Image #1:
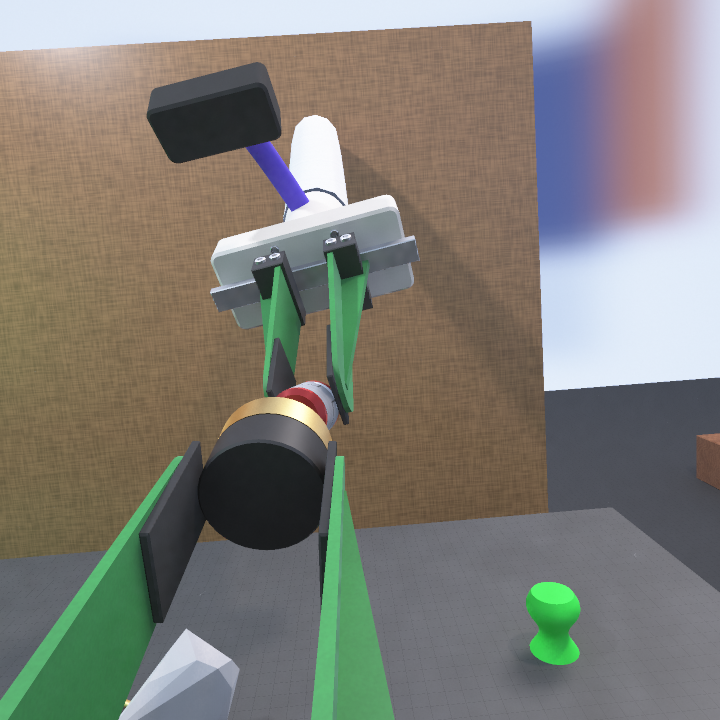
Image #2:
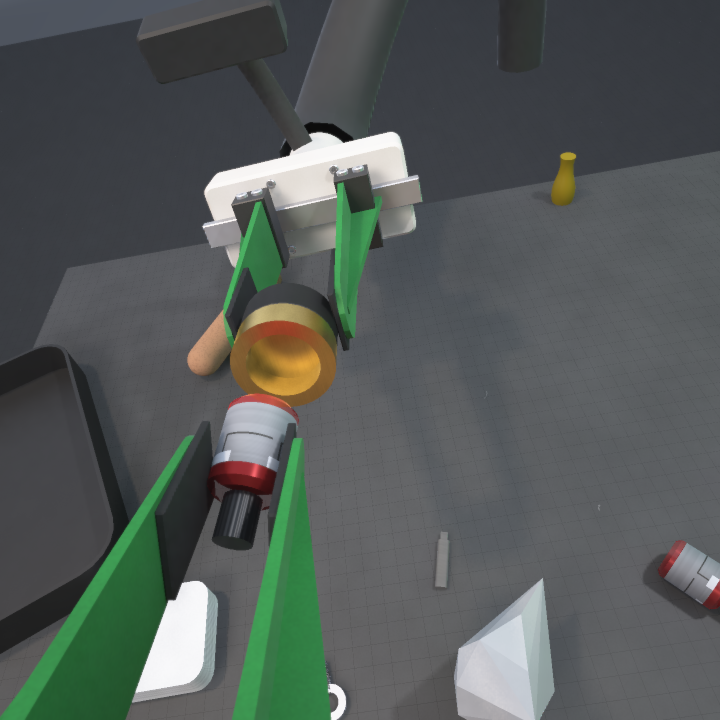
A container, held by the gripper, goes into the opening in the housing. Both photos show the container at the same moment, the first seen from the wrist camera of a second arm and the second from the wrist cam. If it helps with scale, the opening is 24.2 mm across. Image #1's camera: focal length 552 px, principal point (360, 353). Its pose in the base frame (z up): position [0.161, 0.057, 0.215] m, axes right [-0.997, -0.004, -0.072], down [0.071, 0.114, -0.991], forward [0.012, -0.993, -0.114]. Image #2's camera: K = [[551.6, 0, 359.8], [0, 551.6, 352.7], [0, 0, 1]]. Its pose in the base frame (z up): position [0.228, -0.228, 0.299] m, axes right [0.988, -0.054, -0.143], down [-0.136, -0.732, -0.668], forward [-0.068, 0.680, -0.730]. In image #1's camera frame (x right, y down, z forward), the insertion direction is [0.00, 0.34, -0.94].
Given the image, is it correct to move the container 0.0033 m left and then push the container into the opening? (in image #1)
No. Tilt the container's back end 14.2° left and 13.2° towards the camera, pivoting on its leading end. Then make that move, and slide it straight in.
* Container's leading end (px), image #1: (295, 418)
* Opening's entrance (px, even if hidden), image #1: (276, 447)
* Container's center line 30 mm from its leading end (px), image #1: (317, 405)
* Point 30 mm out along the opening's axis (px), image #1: (288, 405)
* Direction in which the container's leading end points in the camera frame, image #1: [-0.18, 0.06, -0.98]
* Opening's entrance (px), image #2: (283, 366)
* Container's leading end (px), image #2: (265, 409)
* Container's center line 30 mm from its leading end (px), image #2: (241, 506)
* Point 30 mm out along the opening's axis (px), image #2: (271, 428)
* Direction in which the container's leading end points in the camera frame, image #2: [0.10, -0.78, 0.61]
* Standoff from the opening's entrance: 0.0204 m
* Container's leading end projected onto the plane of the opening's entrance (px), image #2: (273, 369)
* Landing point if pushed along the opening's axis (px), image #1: (287, 449)
